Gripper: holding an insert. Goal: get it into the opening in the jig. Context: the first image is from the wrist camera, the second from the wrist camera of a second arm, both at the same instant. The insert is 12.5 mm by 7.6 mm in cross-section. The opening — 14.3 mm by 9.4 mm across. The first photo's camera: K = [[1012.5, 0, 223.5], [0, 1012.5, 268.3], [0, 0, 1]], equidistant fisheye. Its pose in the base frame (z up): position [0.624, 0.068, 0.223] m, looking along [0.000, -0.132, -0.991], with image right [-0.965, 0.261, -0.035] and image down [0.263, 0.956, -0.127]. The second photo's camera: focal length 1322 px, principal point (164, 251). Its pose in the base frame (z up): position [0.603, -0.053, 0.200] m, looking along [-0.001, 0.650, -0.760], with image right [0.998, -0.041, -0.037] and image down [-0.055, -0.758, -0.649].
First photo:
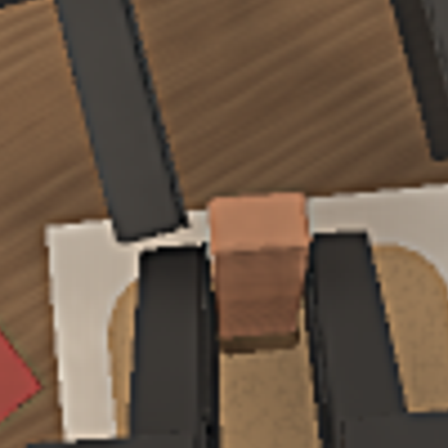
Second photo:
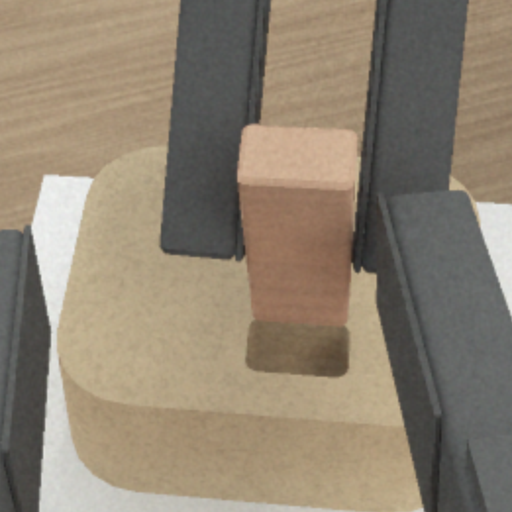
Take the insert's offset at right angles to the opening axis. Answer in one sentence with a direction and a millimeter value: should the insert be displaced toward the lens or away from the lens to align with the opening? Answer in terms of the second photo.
It should be displaced 1.0 mm away from the lens.
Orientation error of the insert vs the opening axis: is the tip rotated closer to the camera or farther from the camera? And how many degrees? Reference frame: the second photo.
farther, 13.6°
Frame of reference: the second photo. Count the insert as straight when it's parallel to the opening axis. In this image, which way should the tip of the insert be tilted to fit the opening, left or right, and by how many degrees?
Left, 2.3 degrees
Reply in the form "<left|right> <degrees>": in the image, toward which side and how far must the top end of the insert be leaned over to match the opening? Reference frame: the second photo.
right 2.3
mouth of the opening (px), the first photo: (256, 325)
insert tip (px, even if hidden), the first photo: (255, 313)
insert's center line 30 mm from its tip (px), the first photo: (258, 241)
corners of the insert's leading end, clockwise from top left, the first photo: (219, 297), (289, 292), (292, 329), (221, 335)
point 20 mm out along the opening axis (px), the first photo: (256, 315)
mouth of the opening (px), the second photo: (298, 347)
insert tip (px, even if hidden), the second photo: (301, 299)
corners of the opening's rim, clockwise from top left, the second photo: (249, 317), (350, 324), (348, 378), (244, 370)
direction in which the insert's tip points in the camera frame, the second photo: [0.10, 0.45, 0.88]
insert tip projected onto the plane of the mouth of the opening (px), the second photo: (297, 353)
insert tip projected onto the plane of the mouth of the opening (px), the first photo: (256, 319)
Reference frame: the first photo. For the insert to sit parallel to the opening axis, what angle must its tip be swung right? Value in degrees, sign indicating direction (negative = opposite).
0.9
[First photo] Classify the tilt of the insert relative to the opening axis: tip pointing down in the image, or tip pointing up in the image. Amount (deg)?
down, 13.8°
